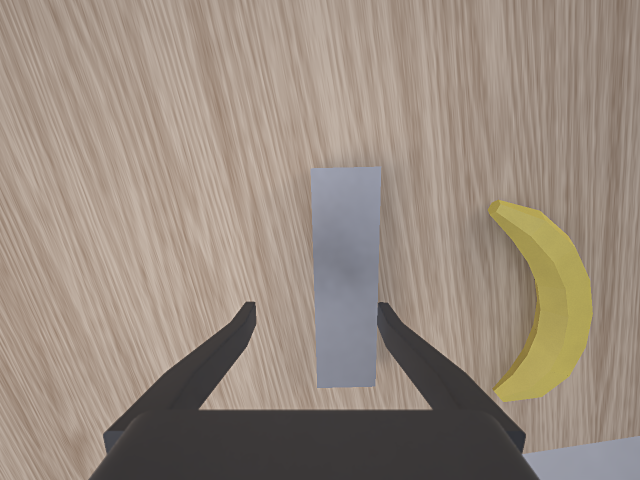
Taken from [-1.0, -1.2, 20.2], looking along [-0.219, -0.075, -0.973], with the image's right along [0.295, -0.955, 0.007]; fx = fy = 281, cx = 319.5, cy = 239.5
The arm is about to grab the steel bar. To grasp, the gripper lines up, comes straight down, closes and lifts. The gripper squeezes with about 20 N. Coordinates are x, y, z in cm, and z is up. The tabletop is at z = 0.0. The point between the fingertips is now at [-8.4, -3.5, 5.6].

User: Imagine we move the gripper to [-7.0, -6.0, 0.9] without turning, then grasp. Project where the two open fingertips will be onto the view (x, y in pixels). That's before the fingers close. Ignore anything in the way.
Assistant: [308, 274] and [402, 274]

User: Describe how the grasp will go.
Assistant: It's held firmly, and lifts cleanly.
